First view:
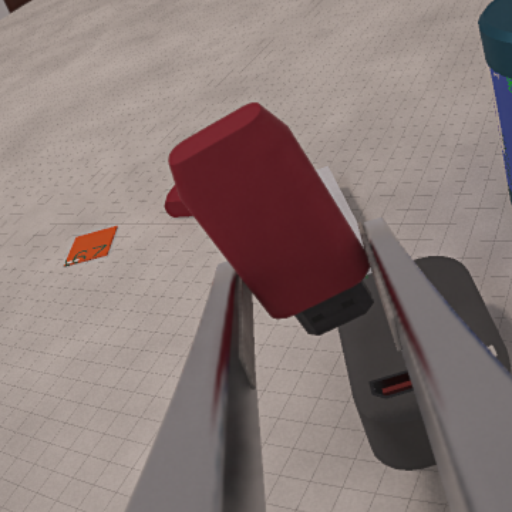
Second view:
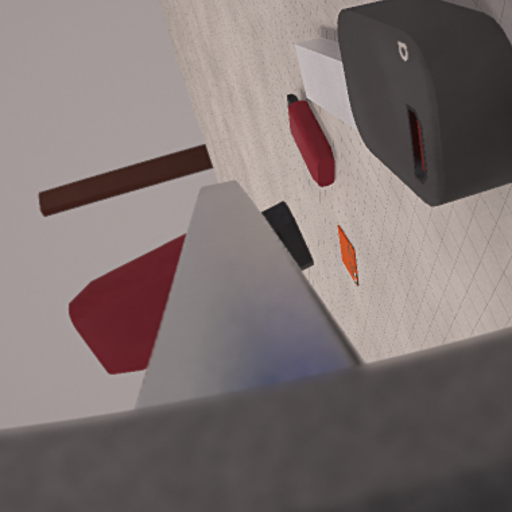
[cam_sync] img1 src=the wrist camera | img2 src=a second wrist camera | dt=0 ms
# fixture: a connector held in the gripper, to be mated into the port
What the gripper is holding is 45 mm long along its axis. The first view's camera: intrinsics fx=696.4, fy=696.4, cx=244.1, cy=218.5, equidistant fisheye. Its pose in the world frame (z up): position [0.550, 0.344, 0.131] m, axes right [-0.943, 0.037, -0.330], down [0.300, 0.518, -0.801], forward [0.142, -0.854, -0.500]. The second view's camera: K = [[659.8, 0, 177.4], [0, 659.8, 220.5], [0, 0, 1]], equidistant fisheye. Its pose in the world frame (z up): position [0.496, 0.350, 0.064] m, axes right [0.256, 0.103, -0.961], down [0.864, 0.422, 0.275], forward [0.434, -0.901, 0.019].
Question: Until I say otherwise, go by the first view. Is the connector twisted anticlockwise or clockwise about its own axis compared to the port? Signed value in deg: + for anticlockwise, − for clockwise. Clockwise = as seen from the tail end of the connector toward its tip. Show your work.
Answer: Across its tip, its midline runs from [308, 333] to [374, 301]
Matched to the port, that would run from [308, 333] to [374, 301]
So it's rolled about 0°
Answer: 0
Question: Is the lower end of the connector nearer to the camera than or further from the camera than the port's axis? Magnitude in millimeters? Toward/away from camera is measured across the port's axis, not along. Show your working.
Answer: The first view: tip at [341, 317], port at [406, 381]
The second view: tip at [301, 235], port at [417, 146]
Let g be the gap along the axis, d the offset away from the first view's camera, and s the offset to the right in the first view
s ≈ -8.8 mm
In the first view it looks 14.9 mm out along the axis: 0.68 g + 0.73 d + 0.03 s = 14.9
In the second view it looks 25.3 mm out along the axis: 0.94 g + 0.32 d - 0.14 s = 25.3
Solving: g = 27.1 mm, d = -4.5 mm
Answer: 4.5 mm nearer
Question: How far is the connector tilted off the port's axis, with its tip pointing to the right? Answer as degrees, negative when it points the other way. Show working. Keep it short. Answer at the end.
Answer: Tip at [341, 317]
30 mm back along its center line: [261, 202]
If it were straight, that would be at [294, 186]
The difference has a component of 36.8 px to the left
At about 6.04 px/mm, that's 36.8 / 6.04 = 6.1 mm
Its tail end leans asin(6.1 / 30) = 12° that way, so its tip points to the right
Answer: 12
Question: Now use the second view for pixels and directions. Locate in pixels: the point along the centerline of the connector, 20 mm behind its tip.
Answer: [206, 283]
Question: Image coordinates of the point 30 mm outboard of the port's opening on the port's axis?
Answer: [272, 187]
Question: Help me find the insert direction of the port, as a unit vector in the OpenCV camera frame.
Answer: [0.96, -0.27, -0.02]
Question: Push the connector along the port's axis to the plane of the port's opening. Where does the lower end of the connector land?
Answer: [432, 195]
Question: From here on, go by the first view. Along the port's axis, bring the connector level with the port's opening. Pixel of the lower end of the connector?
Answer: [372, 408]
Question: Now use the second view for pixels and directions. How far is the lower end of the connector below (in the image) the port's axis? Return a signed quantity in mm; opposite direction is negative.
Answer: 9.9
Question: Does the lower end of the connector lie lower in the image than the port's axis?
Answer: yes
